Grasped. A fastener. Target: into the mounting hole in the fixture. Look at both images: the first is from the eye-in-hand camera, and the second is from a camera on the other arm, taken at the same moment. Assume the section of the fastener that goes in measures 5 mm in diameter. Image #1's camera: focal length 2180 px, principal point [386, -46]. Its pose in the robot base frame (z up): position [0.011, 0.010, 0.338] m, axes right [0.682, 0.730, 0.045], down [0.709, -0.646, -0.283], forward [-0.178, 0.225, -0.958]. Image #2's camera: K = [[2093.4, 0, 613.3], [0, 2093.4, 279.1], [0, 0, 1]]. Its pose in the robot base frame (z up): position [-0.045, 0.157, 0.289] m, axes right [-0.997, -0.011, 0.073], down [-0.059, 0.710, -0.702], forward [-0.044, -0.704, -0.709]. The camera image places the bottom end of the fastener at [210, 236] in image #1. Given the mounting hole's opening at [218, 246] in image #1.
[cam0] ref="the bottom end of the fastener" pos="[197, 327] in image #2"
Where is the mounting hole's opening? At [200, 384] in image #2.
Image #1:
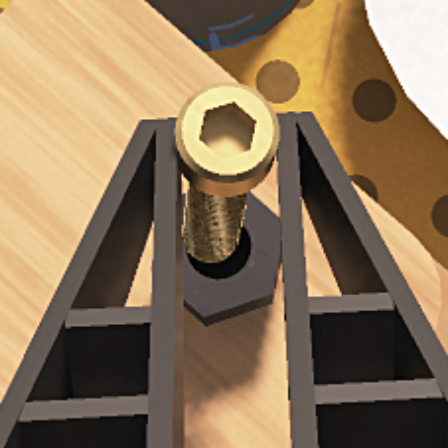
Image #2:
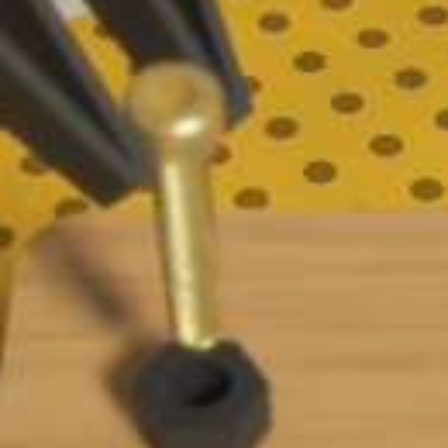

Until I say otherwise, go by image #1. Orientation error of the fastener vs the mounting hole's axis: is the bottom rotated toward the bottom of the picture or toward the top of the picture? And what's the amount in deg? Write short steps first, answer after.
Bottom at [210, 236]
30 mm back along its center line: [227, 134]
If it were straight, that would be at [197, 170]
The difference has a component of 36.7 px toward the top of the picture
At about 13.4 px/mm, that's 36.7 / 13.4 = 2.7 mm
Its rear end leans asin(2.7 / 30) = 5° that way, so its bottom points toward the bottom of the picture
So: down, 5°

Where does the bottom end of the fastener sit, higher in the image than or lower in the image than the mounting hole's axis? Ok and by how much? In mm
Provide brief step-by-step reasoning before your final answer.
Bottom at [210, 236], mounting hole at [218, 246]
Gap along the axis ≈ 7.2 mm
Pushed straight in, it lands at [213, 248]
Its miss has a component of 2.5 px toward the bottom of the picture
Scale that way ≈ 11.15 px/mm
Offset = 2.5 / 11.15 = 0.2 mm
So: lower, 0.2 mm

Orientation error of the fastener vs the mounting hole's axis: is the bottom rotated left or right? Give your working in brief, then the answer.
Bottom at [210, 236]
30 mm back along its center line: [227, 134]
If it were straight, that would be at [197, 170]
The difference has a component of 28.9 px right
At about 13.53 px/mm, that's 28.9 / 13.53 = 2.1 mm
Its rear end leans asin(2.1 / 30) = 4° that way, so its bottom points left
So: left
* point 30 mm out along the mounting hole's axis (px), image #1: [207, 185]
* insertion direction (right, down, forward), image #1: [-0.05, 0.28, 0.96]
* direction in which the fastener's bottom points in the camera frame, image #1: [-0.12, 0.37, 0.92]
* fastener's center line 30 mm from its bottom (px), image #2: [172, 102]
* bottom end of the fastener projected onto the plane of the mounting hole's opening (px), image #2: [203, 380]
